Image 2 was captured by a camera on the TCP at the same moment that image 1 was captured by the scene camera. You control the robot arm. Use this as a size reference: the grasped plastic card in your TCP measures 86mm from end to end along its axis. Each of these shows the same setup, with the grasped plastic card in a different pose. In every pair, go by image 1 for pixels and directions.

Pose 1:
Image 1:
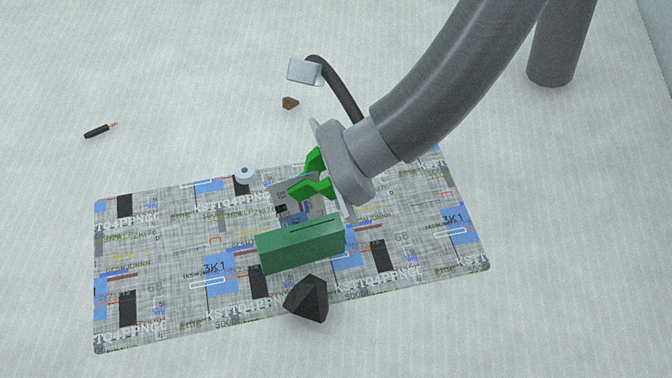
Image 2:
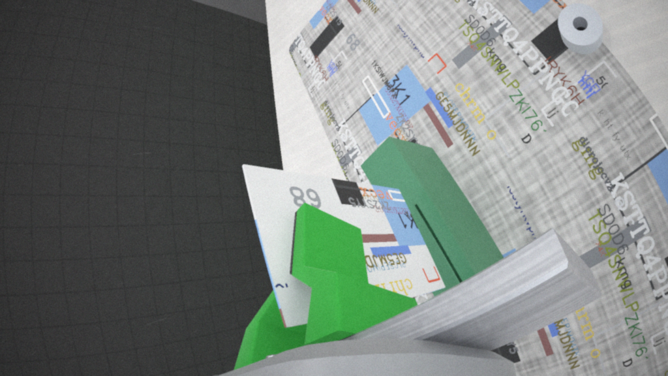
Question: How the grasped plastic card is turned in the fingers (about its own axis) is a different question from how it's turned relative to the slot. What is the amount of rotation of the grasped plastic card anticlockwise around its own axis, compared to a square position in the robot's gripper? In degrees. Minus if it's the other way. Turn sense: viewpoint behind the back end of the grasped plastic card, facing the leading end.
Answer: 0
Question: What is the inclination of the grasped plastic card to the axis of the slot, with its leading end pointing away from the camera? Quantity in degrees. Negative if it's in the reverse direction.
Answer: +1
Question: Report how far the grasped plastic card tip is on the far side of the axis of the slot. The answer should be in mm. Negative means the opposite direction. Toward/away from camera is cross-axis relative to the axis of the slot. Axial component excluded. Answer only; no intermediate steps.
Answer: -1.8
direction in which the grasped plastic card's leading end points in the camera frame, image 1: [0.10, 0.56, 0.82]

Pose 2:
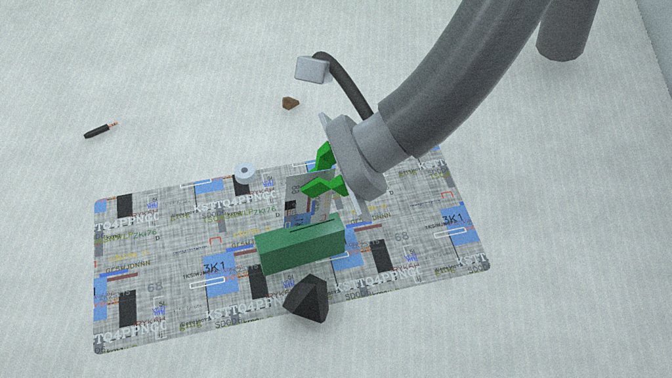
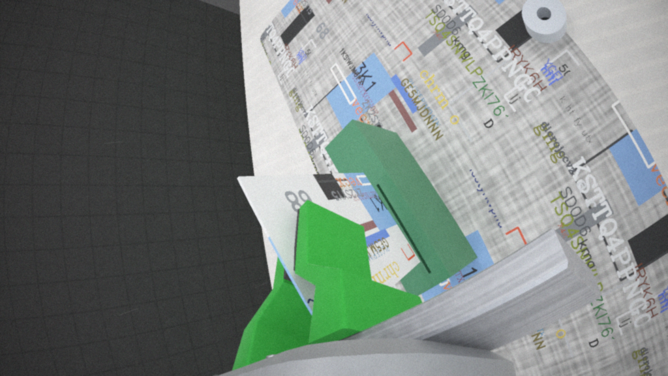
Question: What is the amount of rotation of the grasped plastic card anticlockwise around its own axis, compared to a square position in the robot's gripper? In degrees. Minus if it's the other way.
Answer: -1
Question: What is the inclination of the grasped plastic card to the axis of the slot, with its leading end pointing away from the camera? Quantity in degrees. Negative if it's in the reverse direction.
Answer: -6
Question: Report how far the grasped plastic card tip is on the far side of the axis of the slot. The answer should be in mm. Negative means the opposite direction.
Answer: -1.3
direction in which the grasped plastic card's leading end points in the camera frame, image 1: [-0.10, 0.68, 0.73]

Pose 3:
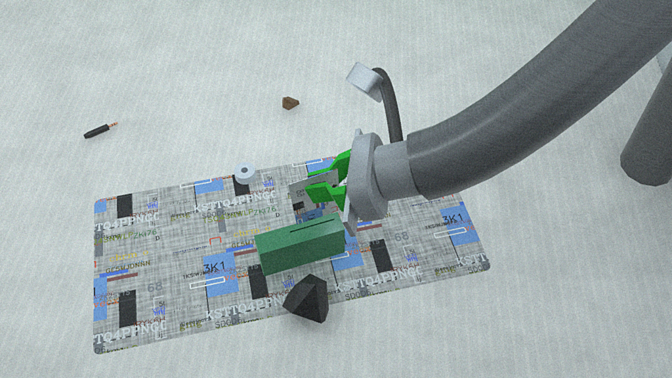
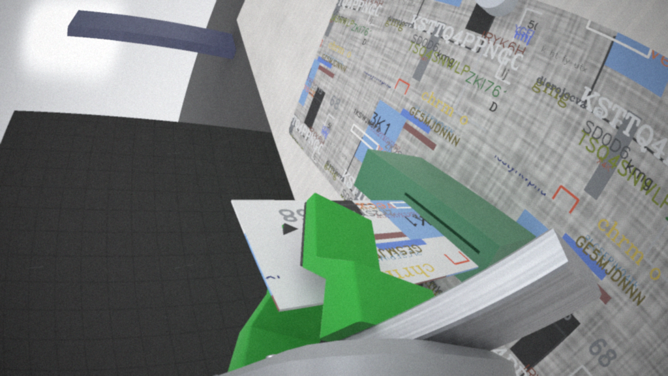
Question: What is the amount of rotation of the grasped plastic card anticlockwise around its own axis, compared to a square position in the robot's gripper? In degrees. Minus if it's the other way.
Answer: +26
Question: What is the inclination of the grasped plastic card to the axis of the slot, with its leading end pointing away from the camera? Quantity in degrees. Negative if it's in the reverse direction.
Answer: +4
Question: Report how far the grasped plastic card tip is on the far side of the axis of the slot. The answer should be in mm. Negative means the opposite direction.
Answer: +2.8
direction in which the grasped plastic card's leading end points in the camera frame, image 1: [0.05, 0.53, 0.85]

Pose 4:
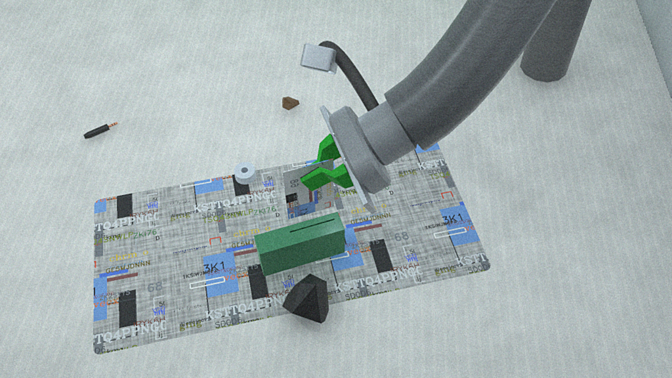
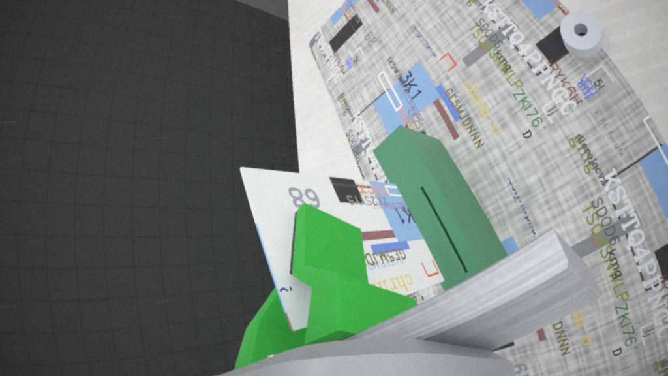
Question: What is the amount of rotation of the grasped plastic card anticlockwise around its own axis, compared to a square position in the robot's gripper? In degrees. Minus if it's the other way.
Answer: 0
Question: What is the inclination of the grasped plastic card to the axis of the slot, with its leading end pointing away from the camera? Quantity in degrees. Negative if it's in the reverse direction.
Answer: 0
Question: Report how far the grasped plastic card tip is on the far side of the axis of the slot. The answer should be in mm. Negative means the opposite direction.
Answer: 0.0
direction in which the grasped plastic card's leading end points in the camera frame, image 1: [0.01, 0.59, 0.81]
